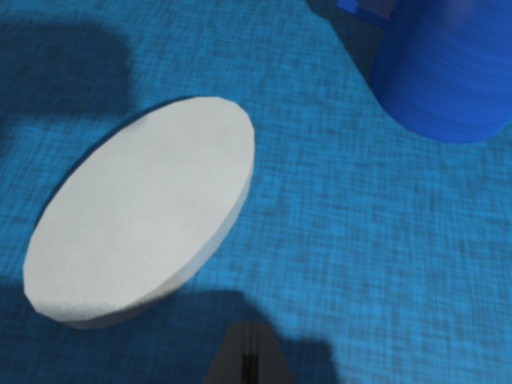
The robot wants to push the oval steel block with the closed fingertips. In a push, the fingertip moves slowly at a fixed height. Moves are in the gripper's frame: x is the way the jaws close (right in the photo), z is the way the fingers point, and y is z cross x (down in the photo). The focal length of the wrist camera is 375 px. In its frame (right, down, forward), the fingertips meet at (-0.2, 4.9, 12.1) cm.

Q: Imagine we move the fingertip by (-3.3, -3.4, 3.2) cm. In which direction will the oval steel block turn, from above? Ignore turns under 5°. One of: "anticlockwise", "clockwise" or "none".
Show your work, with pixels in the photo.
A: The push goes from (249, 343) to (166, 209).
In the photo, it goes mostly up.
The center of mass is at (155, 200). Projected to the push's height, it's at (153, 196).
The push's line passes through the center of mass.
Pushing up, through the center of mass, slides it with almost no turn.
Answer: none
